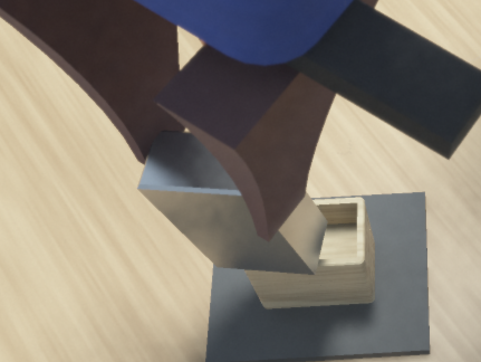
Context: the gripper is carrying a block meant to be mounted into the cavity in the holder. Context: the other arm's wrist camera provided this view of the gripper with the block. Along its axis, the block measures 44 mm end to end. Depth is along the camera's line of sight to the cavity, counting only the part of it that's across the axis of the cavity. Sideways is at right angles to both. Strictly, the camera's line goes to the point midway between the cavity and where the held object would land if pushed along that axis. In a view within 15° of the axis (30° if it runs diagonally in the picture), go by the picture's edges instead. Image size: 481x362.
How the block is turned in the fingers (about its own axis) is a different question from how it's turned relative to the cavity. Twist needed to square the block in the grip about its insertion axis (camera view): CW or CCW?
CW
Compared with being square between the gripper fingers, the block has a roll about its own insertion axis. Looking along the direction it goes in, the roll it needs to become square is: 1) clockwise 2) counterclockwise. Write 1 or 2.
1
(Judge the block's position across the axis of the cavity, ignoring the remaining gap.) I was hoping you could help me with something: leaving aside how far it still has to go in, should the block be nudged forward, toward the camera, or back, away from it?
back
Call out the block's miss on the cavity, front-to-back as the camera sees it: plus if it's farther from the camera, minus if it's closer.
-2.2 mm
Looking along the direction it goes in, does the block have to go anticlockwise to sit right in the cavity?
Yes
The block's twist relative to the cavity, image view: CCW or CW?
CW
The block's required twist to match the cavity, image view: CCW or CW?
CCW
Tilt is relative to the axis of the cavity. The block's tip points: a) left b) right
b
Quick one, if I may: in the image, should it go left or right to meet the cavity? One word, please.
right
